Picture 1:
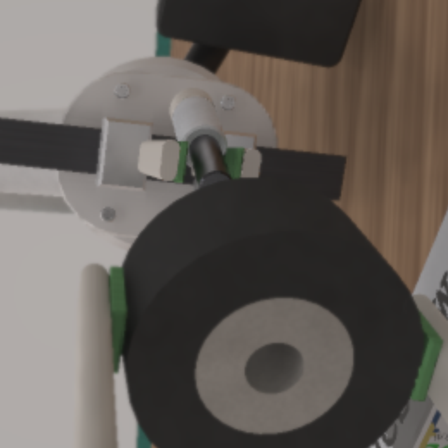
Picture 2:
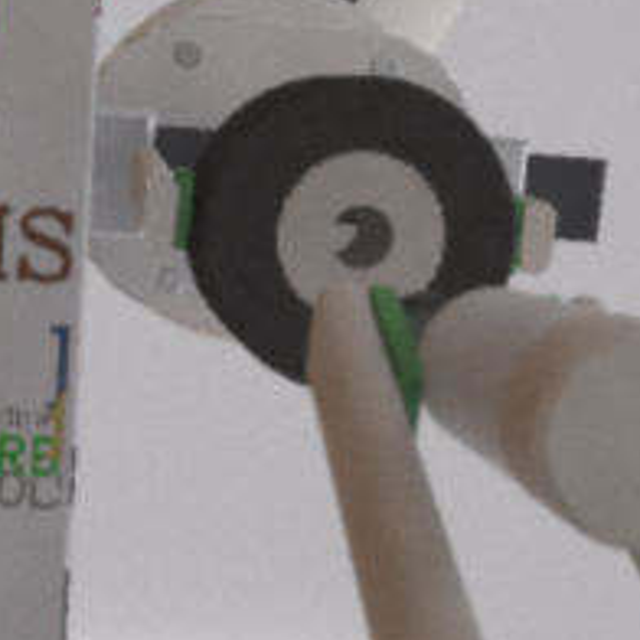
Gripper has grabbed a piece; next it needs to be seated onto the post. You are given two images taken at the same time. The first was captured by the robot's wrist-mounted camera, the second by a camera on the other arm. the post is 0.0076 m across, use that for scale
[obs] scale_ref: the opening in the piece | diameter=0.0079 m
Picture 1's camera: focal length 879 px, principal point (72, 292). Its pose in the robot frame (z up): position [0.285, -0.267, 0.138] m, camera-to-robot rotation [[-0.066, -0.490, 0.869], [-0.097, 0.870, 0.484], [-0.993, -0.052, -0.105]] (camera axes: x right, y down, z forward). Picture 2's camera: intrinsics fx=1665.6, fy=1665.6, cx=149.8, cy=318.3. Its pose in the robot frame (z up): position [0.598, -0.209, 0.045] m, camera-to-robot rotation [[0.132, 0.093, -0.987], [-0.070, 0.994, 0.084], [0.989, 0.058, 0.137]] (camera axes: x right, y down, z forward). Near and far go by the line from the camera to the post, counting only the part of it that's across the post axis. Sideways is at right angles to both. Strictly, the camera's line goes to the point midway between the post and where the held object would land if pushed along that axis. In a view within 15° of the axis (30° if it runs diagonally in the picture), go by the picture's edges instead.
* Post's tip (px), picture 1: (216, 187)
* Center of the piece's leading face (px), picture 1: (241, 297)
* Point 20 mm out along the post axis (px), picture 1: (228, 225)
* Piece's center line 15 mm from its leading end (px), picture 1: (264, 346)
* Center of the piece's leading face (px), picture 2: (361, 237)
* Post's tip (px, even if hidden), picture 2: (422, 334)
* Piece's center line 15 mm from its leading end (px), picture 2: (336, 226)
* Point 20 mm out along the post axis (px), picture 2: (380, 314)
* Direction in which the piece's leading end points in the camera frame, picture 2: [0.09, 0.14, -0.99]
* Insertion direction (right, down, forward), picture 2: [0.04, 0.09, -1.00]
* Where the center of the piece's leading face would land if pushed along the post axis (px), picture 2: (482, 264)
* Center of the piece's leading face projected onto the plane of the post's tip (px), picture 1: (200, 158)

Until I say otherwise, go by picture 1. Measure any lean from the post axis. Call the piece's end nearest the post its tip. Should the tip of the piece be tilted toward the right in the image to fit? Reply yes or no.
yes

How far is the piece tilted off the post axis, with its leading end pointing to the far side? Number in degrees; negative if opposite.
1

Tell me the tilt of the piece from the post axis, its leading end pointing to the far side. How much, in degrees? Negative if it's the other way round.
1

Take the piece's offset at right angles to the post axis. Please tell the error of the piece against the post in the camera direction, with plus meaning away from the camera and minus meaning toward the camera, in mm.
-7.7 mm

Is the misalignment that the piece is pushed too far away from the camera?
No

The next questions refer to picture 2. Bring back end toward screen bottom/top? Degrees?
Toward screen bottom, 3°

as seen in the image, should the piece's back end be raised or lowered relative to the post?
it should be lowered.
